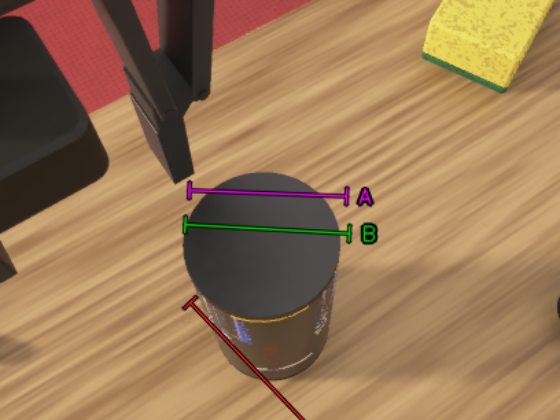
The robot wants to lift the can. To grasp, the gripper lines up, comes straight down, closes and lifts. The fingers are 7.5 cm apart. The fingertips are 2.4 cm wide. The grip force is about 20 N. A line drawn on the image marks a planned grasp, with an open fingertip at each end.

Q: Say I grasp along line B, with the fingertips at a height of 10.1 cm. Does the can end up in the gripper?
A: Yes
